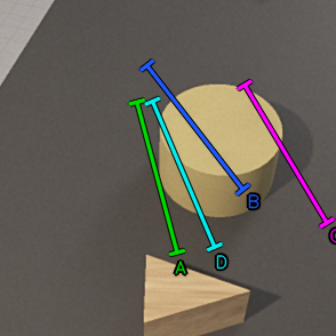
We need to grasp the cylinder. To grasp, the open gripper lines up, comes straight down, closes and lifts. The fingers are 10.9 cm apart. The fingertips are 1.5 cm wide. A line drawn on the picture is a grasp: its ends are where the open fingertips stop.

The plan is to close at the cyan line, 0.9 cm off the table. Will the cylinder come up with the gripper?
Yes.
